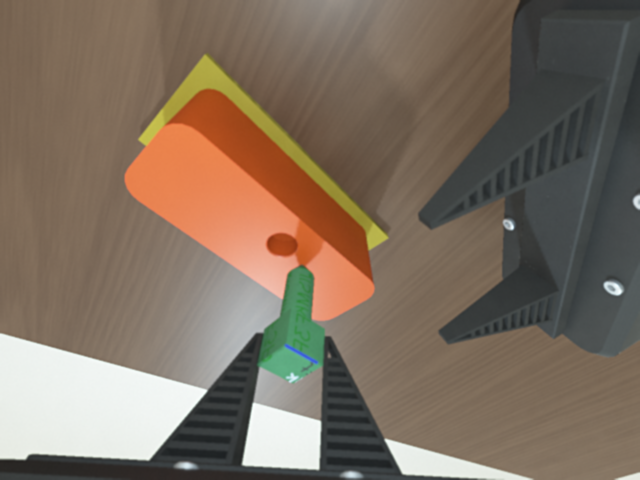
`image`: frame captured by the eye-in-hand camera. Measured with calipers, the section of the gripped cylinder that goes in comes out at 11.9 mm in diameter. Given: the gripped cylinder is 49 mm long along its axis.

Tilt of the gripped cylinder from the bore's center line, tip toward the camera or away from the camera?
away
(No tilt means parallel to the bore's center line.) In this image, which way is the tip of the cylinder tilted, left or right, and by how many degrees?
Right, 2 degrees
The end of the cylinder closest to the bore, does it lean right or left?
It leans right.
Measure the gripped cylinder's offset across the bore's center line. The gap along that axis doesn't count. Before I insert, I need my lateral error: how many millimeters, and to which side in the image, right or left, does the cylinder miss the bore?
9 mm, right
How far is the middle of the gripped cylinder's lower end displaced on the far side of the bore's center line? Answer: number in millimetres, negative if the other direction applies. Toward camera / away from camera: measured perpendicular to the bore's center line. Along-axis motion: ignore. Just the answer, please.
11
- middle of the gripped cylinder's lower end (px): (302, 266)
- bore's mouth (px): (282, 245)
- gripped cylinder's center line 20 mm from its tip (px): (297, 300)
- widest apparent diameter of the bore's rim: 31 px
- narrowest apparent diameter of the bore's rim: 23 px
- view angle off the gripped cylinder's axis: 42 degrees
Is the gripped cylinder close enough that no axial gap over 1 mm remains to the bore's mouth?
yes
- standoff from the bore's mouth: 0 mm
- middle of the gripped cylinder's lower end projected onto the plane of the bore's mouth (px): (302, 266)
